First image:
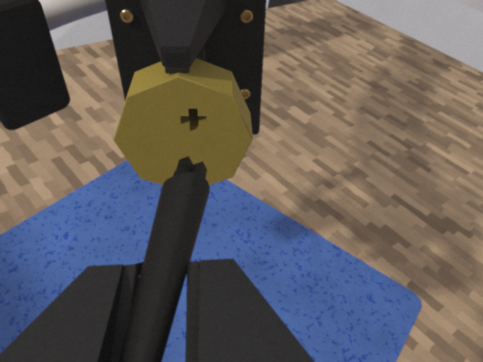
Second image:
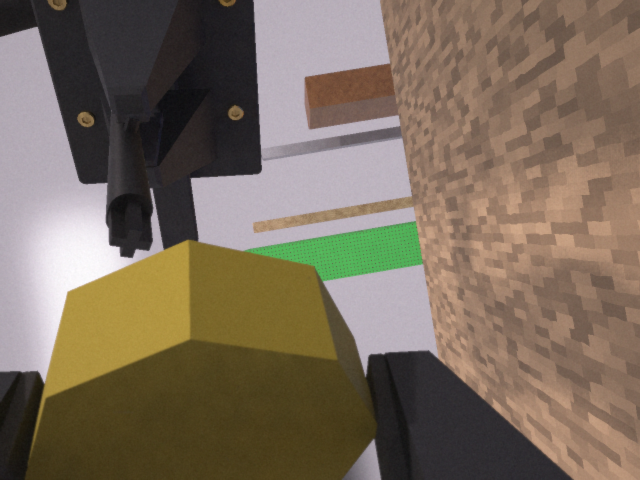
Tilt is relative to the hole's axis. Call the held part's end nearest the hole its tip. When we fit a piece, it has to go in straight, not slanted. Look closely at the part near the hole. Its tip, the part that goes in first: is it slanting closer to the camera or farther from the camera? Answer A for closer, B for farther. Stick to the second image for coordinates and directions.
B
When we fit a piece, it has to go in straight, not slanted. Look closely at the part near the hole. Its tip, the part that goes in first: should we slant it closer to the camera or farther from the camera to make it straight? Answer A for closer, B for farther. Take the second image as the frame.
A
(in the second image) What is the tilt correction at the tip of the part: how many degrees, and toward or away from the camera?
4° toward the camera
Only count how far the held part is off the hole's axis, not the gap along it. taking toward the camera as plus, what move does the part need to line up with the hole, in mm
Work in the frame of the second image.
+2.4 mm
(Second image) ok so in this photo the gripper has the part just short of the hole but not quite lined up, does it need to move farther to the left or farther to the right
farther to the right
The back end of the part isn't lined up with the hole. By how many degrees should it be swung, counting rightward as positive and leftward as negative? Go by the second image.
+6°
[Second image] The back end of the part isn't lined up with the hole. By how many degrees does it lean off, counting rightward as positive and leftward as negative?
-6°
